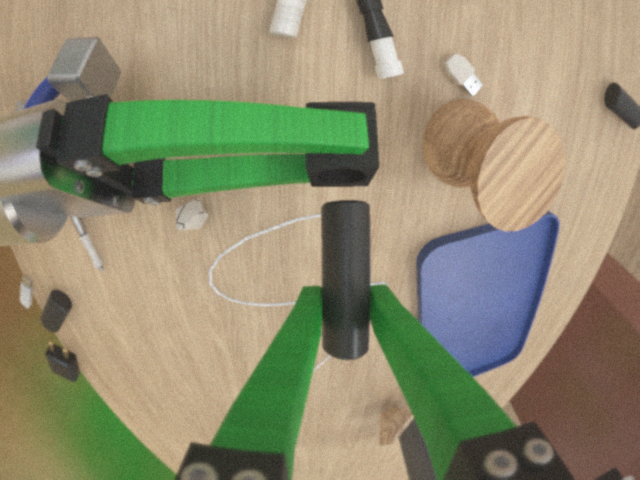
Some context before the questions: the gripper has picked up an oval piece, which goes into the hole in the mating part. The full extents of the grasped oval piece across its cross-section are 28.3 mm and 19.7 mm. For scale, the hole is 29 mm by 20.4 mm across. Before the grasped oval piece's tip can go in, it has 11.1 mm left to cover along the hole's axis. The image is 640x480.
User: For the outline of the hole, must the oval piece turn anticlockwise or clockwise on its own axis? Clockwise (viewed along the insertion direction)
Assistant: anticlockwise

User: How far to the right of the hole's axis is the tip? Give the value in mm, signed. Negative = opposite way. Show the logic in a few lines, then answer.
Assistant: Tip at (345, 203), hole at (340, 178)
Gap along the axis ≈ 11.1 mm
Pushed straight in, it lands at (344, 177)
Its miss has a component of 3.6 px to the right
Scale that way ≈ 2.41 px/mm
Offset = 3.6 / 2.41 = 1.5 mm
Final answer: +1.5

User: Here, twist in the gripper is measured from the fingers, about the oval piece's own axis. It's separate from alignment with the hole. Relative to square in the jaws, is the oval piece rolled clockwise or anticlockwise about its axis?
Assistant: clockwise

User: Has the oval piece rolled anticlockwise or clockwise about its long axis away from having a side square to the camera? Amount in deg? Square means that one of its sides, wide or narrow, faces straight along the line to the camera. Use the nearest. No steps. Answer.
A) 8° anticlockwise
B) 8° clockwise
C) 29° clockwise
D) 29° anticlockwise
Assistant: B

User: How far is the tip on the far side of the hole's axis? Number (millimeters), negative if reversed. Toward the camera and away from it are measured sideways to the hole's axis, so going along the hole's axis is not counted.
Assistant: -2.0

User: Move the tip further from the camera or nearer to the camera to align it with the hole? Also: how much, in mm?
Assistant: further, 2.0 mm
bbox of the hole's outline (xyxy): [316, 169, 365, 185]
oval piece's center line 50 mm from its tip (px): (345, 324)
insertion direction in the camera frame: [-0.01, -1.00, 0.03]
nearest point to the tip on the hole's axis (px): (341, 204)
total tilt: 2°
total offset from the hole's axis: 2.5 mm
